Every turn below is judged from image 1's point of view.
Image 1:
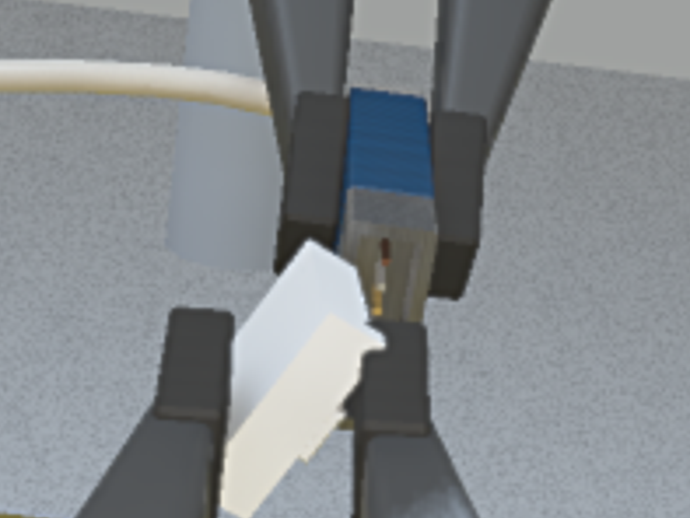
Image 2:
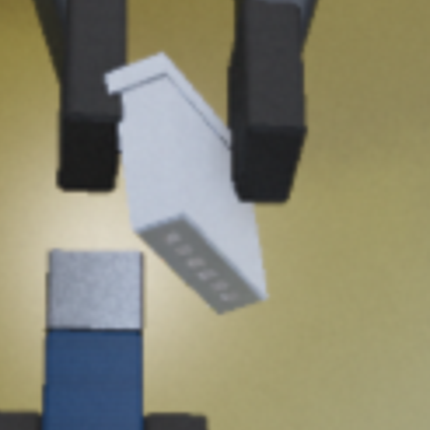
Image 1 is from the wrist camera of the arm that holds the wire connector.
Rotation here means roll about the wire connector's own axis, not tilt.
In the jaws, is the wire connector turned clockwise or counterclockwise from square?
clockwise

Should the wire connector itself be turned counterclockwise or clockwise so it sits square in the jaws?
counterclockwise
